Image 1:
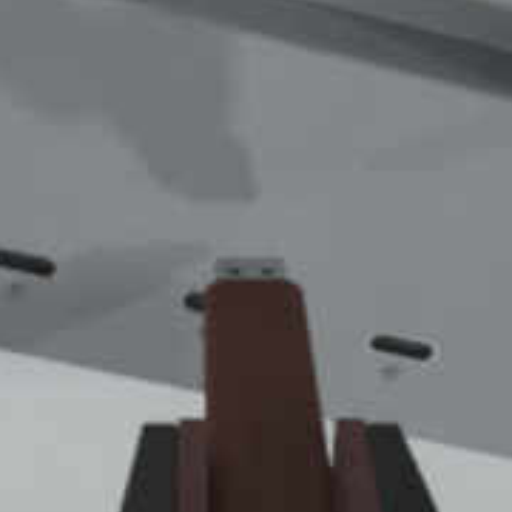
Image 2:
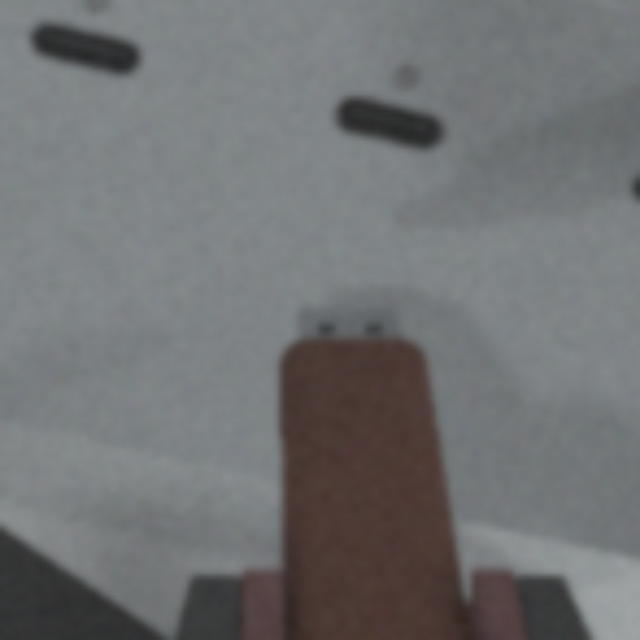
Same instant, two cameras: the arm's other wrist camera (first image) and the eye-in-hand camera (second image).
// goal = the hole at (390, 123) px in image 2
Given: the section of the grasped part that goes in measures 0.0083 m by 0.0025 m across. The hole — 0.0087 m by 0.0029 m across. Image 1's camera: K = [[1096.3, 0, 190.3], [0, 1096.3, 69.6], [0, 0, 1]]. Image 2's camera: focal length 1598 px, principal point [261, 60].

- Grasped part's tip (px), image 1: [249, 264]
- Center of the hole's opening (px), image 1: [216, 305]
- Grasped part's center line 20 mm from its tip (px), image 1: [259, 380]
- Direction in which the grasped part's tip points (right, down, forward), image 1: [0.00, -0.41, 0.91]
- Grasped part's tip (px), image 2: [347, 318]
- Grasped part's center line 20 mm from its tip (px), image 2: [362, 484]
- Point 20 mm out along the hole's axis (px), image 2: [411, 253]
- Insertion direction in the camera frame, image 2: [0.00, -0.41, 0.91]
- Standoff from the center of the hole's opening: 9.1 mm
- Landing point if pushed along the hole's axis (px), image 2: [342, 257]
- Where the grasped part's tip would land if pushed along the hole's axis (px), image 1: [246, 222]
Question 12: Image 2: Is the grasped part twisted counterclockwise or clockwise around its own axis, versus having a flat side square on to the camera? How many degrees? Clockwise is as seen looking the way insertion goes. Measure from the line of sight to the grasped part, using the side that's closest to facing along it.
6° clockwise
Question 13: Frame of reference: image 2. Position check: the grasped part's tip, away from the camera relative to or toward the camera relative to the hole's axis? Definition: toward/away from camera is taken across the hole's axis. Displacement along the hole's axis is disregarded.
Away
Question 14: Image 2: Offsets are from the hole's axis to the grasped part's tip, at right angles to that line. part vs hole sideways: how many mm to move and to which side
5.2 mm, right
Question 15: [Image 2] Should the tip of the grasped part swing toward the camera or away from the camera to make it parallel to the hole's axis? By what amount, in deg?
0°
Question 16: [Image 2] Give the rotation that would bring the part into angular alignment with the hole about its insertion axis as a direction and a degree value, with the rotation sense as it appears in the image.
clockwise 15 deg
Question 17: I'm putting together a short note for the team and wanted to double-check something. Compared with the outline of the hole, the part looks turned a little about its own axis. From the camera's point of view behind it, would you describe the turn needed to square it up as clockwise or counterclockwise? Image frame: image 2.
Clockwise
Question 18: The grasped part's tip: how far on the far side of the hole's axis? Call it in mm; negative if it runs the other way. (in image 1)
-12.3
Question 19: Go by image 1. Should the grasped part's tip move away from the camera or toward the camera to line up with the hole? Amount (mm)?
12.3 mm away
